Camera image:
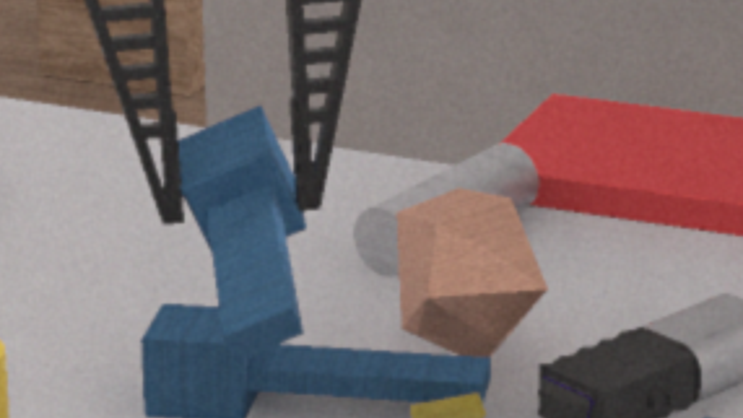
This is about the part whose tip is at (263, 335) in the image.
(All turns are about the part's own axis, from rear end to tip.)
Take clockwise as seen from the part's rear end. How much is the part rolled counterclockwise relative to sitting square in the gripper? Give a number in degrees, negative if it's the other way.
-21.8
